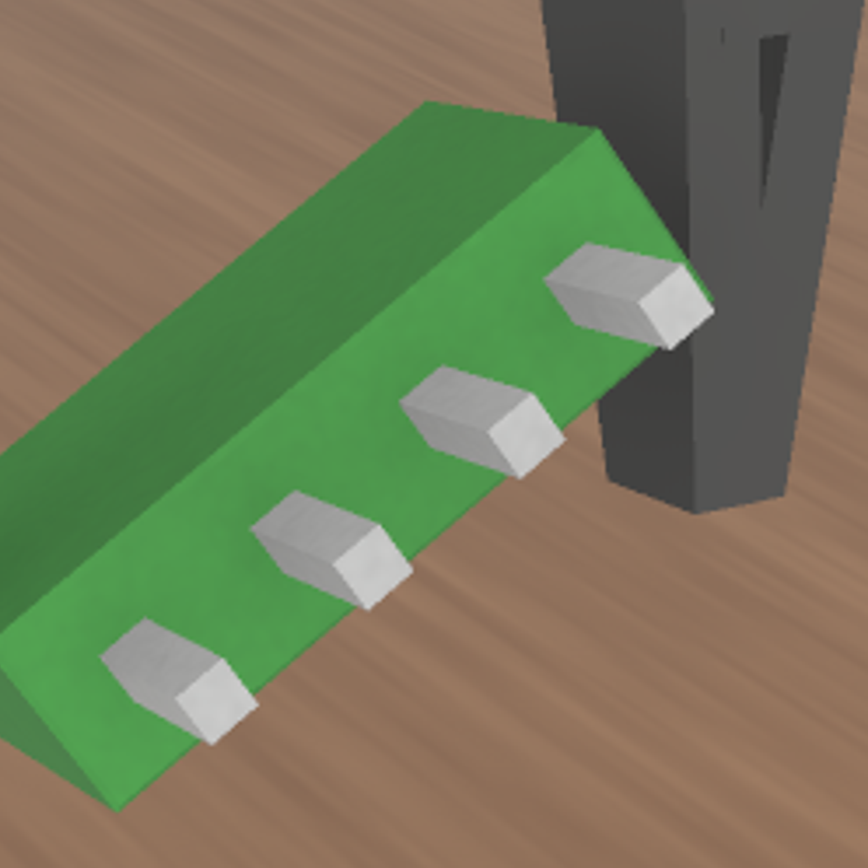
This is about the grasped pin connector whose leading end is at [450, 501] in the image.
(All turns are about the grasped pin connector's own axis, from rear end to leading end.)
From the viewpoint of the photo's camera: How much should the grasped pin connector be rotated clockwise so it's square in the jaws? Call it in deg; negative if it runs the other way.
30
